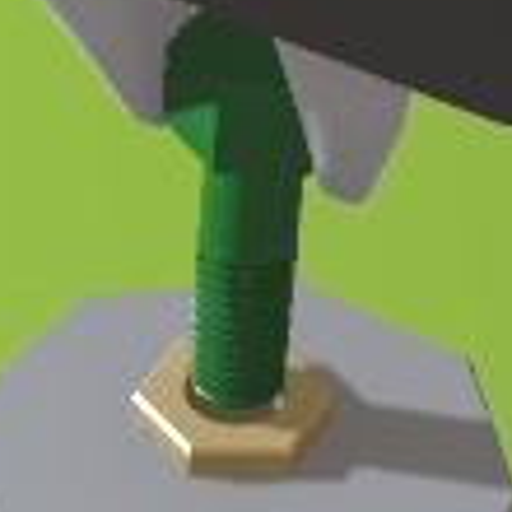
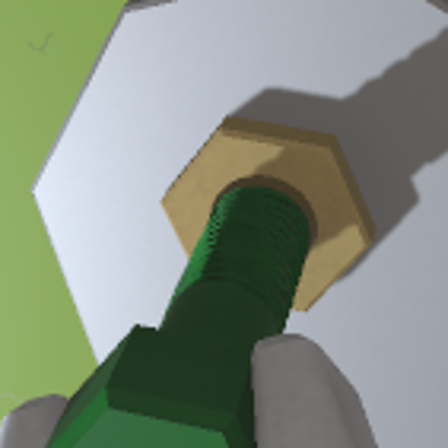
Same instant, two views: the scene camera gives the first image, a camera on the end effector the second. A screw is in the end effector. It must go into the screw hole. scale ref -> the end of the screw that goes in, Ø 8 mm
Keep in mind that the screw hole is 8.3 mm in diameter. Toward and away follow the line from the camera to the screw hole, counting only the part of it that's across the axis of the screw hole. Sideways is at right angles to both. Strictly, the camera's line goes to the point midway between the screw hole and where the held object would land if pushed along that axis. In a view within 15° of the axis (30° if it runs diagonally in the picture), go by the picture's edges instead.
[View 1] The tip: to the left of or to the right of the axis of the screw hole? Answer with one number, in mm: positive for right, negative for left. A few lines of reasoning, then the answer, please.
Tip at [237, 379], screw hole at [235, 390]
Gap along the axis ≈ 1.2 mm
Pushed straight in, it lands at [236, 390]
Its miss has a component of 1.4 px right
Scale that way ≈ 12.38 px/mm
Offset = 1.4 / 12.38 = 0.1 mm
=> +0.1
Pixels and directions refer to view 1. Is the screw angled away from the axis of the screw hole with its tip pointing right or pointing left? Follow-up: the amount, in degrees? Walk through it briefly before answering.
Tip at [237, 379]
30 mm back along its center line: [261, 74]
If it were straight, that would be at [246, 68]
The difference has a component of 14.5 px right
At about 13.47 px/mm, that's 14.5 / 13.47 = 1.1 mm
Its back end leans asin(1.1 / 30) = 2° that way, so its tip points left
=> Left, 2°
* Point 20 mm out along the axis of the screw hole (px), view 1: [241, 190]
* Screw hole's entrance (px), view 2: [263, 225]
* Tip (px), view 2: [260, 231]
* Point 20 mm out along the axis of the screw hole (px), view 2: [197, 367]
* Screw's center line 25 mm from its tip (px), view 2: [187, 417]
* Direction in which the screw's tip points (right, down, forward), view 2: [0.22, -0.48, 0.85]
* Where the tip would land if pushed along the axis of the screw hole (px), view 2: [263, 223]
